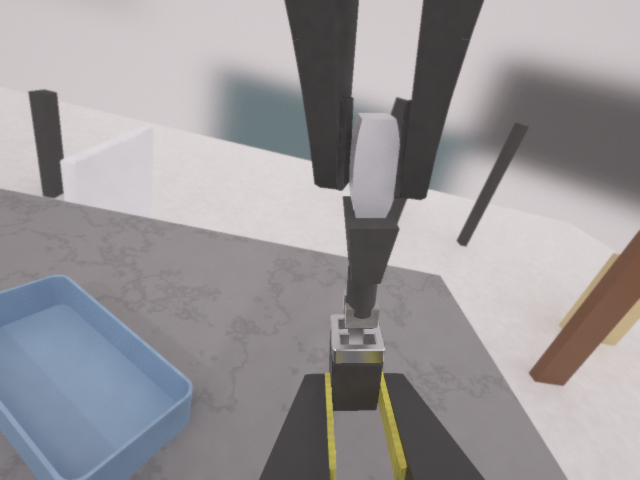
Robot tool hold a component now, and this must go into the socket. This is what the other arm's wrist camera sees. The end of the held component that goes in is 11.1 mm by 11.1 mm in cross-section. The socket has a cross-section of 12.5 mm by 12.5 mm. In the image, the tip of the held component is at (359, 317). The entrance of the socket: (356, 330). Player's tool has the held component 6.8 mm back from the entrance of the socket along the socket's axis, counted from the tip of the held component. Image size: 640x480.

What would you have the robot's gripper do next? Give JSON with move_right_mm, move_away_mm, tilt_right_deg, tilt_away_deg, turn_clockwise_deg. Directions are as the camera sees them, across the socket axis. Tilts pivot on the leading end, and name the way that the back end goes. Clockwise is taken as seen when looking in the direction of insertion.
{"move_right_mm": -0.6, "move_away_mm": 0.4, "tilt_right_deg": 0, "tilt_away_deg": 0, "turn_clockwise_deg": 0}
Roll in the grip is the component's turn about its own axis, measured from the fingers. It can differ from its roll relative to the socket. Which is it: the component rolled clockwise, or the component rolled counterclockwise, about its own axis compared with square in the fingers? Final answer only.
Counterclockwise
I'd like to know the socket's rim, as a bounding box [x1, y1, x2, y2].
[339, 318, 375, 343]
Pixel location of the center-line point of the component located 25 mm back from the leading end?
(364, 258)
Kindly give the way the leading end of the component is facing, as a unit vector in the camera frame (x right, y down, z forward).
[-0.01, 0.88, 0.48]
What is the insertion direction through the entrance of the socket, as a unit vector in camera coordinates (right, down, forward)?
[-0.01, 0.87, 0.48]
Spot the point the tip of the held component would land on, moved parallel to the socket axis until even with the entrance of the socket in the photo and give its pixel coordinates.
(358, 331)
